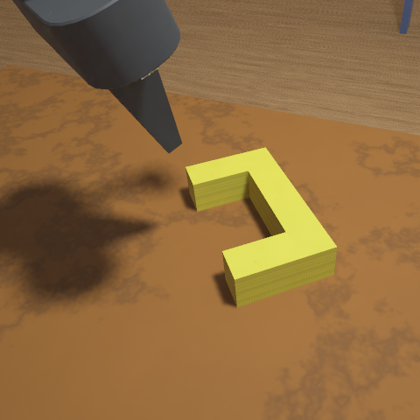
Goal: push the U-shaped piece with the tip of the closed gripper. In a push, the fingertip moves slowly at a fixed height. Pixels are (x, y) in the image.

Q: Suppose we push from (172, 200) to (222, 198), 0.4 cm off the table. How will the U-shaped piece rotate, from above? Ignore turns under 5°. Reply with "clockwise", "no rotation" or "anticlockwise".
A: clockwise
